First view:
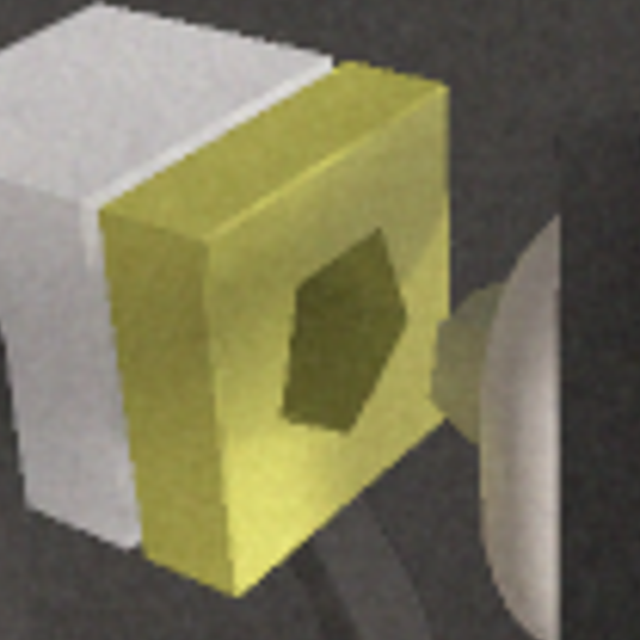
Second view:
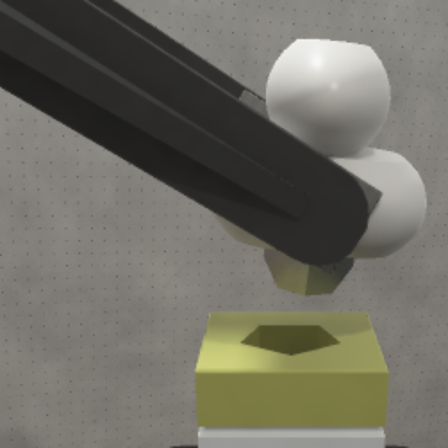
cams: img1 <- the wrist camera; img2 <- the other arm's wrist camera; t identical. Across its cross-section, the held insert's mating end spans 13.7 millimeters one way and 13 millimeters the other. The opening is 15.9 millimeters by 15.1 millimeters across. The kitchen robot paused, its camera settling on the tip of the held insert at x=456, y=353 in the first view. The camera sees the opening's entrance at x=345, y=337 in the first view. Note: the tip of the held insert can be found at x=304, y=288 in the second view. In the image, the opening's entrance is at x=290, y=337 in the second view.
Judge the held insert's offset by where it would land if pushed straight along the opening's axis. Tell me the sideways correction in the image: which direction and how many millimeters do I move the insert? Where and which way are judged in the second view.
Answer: Left, 2 mm
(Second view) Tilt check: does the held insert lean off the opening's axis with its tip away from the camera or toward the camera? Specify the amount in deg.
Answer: 1° toward
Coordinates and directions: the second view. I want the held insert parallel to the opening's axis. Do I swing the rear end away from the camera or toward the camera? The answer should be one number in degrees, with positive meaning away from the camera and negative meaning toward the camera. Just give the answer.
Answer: -1
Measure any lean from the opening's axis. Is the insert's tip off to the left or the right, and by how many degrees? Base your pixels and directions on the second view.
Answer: The left, 6°
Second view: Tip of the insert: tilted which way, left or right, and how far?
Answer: 6° to the left
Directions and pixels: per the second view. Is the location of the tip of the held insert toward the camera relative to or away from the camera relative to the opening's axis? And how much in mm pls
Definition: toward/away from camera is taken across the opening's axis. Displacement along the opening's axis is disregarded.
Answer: 0 mm
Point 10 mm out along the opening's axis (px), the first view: x=462, y=377
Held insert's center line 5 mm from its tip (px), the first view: x=520, y=369
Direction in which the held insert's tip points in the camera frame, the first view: [-0.90, -0.23, 0.36]
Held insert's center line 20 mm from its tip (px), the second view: x=320, y=156
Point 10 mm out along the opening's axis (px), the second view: x=290, y=276
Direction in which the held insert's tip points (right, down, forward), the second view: [-0.10, 0.92, 0.37]
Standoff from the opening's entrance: 8 mm
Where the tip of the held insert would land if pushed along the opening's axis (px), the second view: x=303, y=337
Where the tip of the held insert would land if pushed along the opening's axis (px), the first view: x=362, y=323
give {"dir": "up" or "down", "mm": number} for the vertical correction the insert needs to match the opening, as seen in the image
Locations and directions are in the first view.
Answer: {"dir": "down", "mm": 1}
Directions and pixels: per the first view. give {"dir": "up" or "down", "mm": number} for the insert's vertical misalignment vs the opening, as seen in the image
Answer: {"dir": "up", "mm": 1}
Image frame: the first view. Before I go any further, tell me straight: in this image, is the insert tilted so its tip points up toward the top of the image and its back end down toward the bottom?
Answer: No
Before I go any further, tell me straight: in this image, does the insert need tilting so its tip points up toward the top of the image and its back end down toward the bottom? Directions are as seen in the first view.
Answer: Yes
